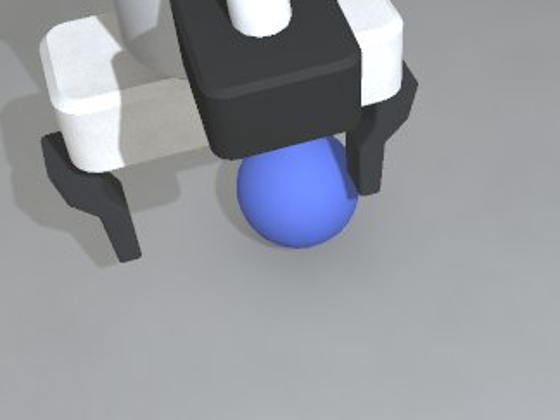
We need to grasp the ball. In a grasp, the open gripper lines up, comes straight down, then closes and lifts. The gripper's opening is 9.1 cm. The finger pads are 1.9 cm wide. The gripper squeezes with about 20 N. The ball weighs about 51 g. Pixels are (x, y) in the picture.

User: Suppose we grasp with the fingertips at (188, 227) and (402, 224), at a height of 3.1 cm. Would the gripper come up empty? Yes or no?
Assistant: Yes
